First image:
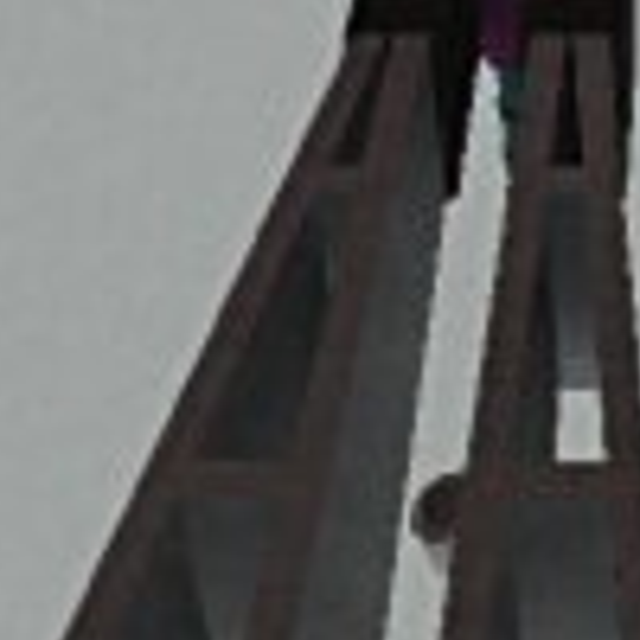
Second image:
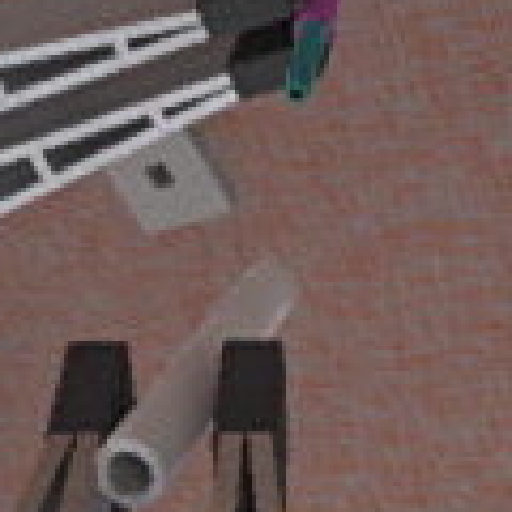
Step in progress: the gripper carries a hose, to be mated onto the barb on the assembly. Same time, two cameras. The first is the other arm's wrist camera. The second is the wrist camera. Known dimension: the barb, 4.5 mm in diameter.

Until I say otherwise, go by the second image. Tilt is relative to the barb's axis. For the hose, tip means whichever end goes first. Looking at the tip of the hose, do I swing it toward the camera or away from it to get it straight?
Toward
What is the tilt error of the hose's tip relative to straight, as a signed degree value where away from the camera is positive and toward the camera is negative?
+13°
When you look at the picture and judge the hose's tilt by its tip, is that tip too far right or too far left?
The tip is too far right.
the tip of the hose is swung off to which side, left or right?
right
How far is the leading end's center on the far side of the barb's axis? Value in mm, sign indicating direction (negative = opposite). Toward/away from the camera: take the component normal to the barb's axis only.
10.0
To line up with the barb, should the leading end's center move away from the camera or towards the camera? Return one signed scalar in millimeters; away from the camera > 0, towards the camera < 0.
-10.0
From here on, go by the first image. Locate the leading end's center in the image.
(446, 505)
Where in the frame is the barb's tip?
(536, 230)
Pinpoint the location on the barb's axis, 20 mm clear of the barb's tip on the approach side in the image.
(550, 382)
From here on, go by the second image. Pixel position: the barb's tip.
(296, 94)
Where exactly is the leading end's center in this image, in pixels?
(269, 286)
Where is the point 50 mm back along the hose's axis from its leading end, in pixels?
(137, 463)
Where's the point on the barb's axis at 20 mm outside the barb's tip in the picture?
(277, 166)
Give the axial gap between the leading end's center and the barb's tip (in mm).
33.3 mm
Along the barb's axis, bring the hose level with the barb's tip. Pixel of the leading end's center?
(301, 155)
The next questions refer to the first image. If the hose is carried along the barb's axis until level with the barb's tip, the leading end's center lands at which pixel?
(412, 261)
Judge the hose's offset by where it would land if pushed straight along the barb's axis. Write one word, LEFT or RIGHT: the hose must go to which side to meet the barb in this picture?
RIGHT
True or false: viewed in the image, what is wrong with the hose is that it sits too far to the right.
False
